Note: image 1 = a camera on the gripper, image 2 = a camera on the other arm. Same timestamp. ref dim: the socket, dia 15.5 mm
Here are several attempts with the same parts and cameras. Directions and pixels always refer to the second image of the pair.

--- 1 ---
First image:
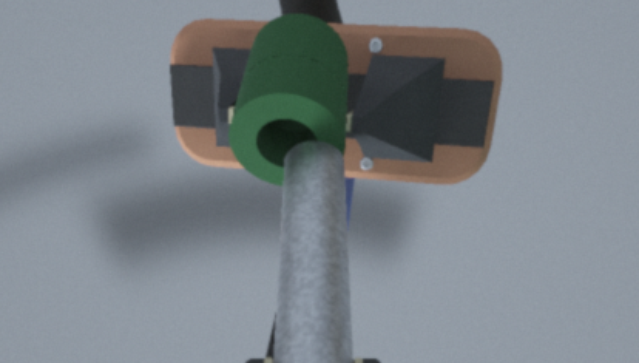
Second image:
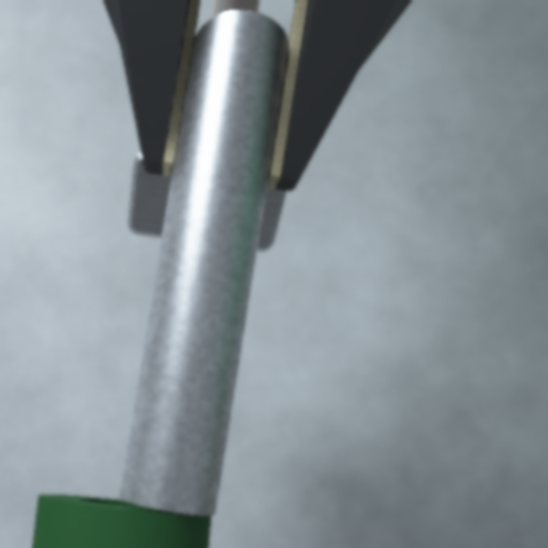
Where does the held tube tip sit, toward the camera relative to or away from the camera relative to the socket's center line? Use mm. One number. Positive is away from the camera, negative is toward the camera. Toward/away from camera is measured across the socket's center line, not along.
-5
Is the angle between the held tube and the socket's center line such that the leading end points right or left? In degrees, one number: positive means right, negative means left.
-3
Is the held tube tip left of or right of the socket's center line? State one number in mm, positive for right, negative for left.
7
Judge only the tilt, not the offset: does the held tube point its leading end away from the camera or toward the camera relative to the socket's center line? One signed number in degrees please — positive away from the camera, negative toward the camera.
3
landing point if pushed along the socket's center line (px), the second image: [166, 510]

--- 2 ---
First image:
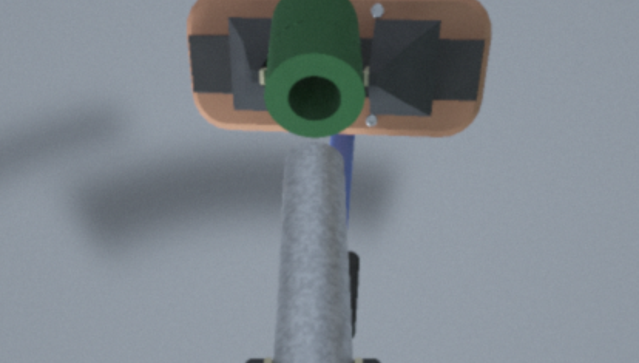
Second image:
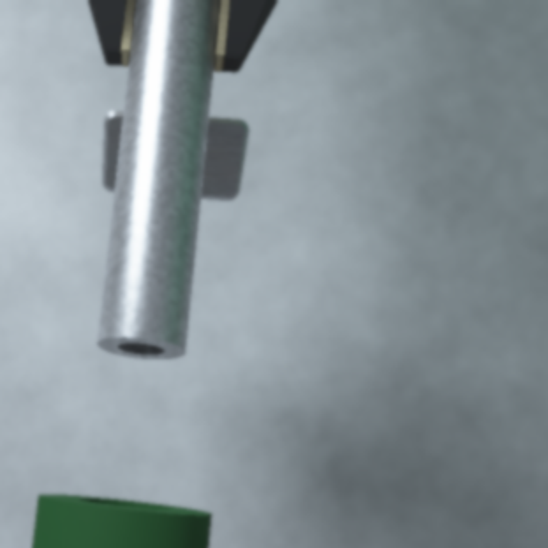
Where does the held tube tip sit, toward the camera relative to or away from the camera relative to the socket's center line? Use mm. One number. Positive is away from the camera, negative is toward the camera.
0
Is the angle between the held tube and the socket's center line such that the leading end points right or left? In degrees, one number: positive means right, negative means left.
0
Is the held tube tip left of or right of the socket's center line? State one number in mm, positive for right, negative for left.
0
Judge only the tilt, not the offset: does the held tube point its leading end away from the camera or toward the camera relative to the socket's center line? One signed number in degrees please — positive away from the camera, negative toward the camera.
0
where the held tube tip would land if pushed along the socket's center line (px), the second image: [124, 503]

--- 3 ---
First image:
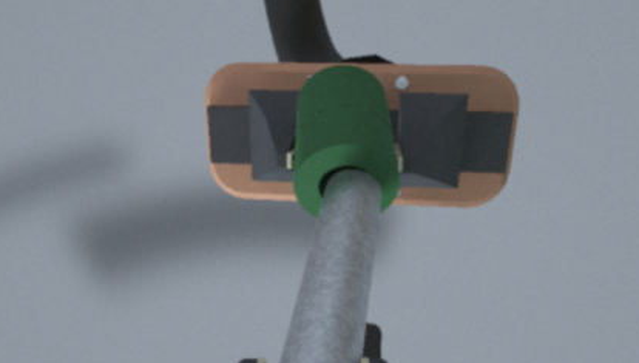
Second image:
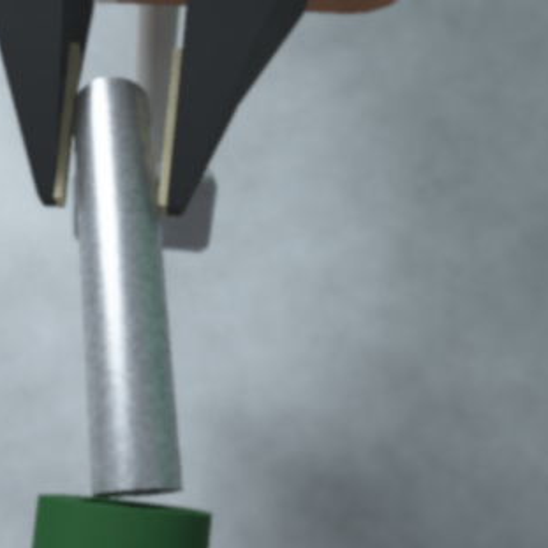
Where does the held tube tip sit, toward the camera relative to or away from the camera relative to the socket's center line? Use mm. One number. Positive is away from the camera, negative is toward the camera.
0
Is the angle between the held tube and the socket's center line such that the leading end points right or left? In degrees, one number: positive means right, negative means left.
10
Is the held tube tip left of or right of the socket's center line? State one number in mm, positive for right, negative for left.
2
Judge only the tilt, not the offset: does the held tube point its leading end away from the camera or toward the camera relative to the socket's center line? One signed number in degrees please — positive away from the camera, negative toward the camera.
-7
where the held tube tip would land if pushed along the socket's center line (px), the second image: [136, 505]

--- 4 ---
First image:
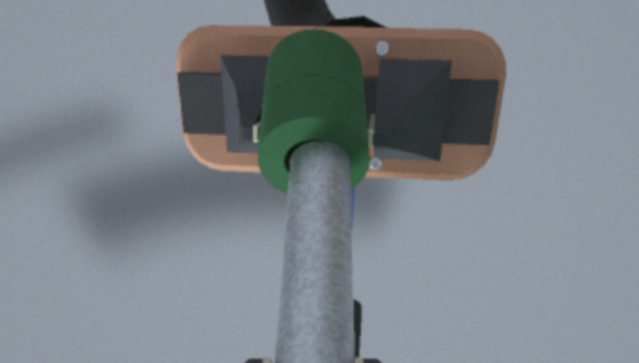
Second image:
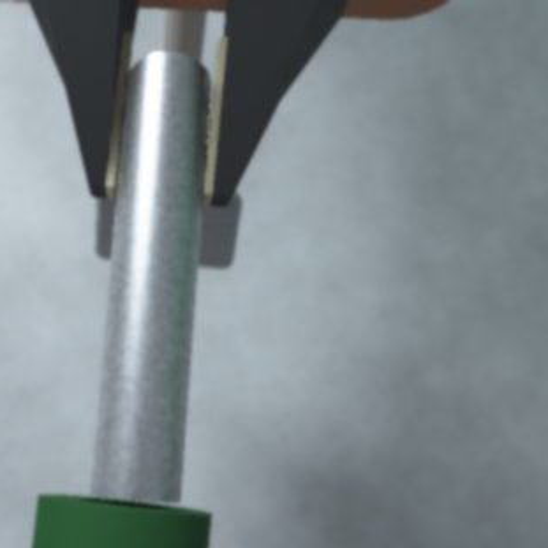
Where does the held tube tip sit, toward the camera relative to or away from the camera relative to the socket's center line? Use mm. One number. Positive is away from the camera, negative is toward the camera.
1
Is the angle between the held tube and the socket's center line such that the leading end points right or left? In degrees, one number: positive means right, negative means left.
1
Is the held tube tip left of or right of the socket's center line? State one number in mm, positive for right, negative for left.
2
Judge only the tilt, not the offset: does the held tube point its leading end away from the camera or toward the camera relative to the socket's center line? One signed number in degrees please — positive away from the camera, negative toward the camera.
0
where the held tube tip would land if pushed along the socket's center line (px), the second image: [134, 504]

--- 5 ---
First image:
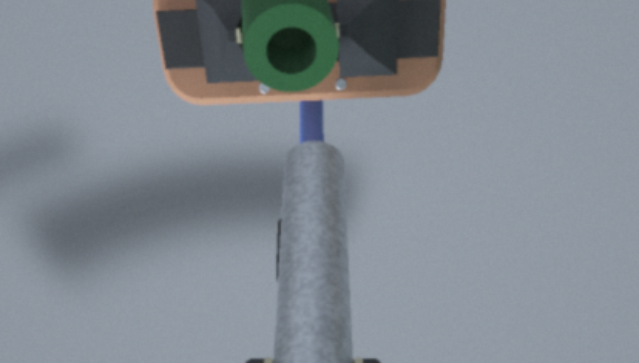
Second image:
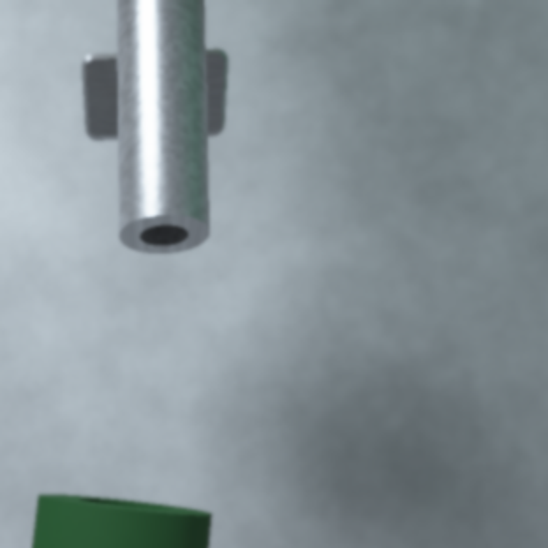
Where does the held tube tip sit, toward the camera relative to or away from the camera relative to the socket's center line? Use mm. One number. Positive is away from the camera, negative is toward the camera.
-3
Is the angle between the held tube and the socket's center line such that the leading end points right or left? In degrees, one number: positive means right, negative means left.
7
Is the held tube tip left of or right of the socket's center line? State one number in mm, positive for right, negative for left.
2
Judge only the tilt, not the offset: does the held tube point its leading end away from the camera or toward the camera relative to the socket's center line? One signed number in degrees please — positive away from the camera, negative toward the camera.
0
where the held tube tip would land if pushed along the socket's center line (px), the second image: [135, 506]
